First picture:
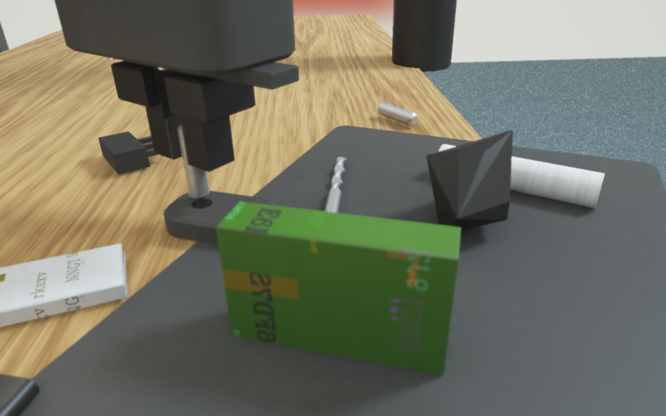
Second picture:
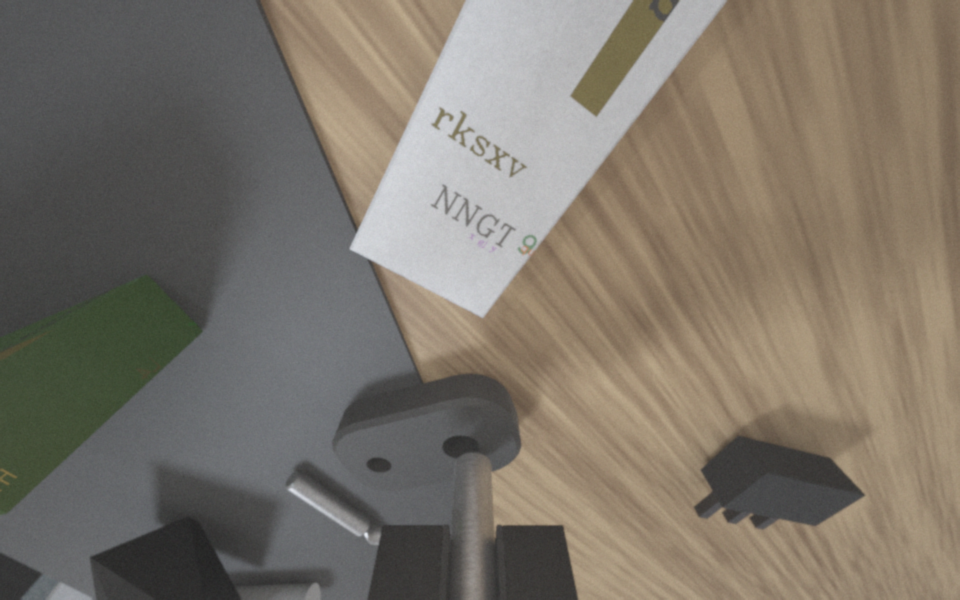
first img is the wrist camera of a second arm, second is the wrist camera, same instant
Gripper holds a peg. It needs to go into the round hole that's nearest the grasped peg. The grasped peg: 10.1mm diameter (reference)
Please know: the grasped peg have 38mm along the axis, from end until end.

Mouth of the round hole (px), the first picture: (201, 203)
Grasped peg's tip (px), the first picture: (199, 196)
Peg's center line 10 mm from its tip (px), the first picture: (196, 178)
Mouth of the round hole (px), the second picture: (460, 447)
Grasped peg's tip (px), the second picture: (472, 458)
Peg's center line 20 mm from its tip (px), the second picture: (472, 536)
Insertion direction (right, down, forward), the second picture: [0.00, -0.53, 0.85]
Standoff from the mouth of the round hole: 2.2 mm
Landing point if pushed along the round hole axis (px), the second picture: (472, 451)
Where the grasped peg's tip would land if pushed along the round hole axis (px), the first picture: (200, 200)
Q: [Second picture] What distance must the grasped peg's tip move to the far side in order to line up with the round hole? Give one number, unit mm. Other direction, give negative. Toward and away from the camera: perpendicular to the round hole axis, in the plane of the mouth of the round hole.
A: -1.8
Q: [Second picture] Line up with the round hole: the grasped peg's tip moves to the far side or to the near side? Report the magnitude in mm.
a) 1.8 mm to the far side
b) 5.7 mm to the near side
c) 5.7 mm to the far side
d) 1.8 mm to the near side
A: d
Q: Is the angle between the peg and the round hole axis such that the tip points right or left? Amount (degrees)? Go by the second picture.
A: 0.0 deg
